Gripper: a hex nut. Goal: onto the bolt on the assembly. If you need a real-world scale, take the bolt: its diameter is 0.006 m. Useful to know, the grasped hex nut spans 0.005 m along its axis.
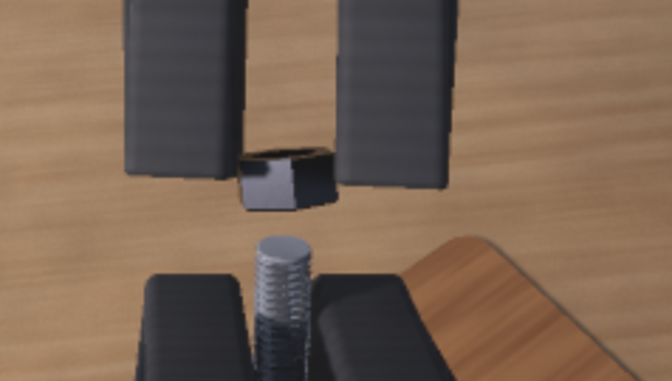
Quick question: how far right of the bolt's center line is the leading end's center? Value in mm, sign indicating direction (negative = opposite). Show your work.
Leading end at (288, 203), bolt at (284, 246)
Gap along the axis ≈ 4.9 mm
Pushed straight on, it lands at (286, 246)
Its miss has a component of 2.8 px right
Scale that way ≈ 9.66 px/mm
Offset = 2.8 / 9.66 = 0.3 mm
Answer: 0.3
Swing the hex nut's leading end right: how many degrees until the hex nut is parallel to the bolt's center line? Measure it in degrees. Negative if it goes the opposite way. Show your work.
Leading end at (288, 203)
10 mm back along its center line: (279, 106)
If it were straight, that would be at (291, 112)
The difference has a component of 12.2 px left
At about 9.83 px/mm, that's 12.2 / 9.83 = 1.2 mm
Its rear end leans asin(1.2 / 10) = 7° that way, so its leading end points right
Answer: -7
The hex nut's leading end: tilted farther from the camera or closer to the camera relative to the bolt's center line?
Closer
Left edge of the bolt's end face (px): (256, 245)
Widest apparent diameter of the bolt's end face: 56 px
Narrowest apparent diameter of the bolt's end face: 26 px
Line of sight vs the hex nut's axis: 81°
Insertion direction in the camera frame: [0.00, 0.97, 0.25]
